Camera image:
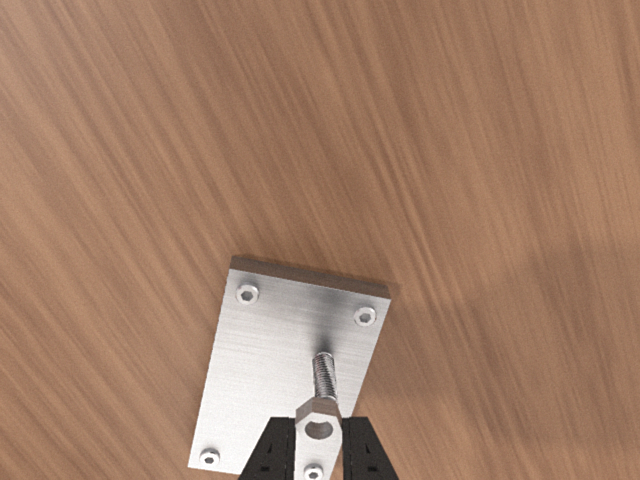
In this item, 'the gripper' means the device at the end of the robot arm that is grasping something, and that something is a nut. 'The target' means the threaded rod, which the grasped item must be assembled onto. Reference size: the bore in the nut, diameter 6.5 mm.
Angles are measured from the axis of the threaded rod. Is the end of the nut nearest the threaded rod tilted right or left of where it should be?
right
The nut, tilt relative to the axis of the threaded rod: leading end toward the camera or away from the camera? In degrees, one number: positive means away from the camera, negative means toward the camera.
-4
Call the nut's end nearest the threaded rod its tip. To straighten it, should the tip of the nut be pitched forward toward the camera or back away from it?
The tip should be pitched back away from the camera.
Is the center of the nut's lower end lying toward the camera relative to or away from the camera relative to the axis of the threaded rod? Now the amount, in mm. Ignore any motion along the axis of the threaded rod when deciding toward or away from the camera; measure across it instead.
toward, 1.1 mm
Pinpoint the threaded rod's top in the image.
(326,405)
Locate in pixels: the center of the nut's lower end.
(319,412)
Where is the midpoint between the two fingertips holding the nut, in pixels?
(319,425)
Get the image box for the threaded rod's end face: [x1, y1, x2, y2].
[314, 396, 338, 415]
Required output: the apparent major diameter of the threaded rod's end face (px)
24 px
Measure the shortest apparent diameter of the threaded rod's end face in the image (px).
19 px
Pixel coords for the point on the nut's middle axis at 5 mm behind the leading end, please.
(318,429)
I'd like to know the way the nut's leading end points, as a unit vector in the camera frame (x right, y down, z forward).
[0.00, -0.50, 0.87]
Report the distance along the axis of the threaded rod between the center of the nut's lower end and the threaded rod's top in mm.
3.4 mm
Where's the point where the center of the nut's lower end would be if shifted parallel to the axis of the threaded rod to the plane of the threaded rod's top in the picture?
(318,402)
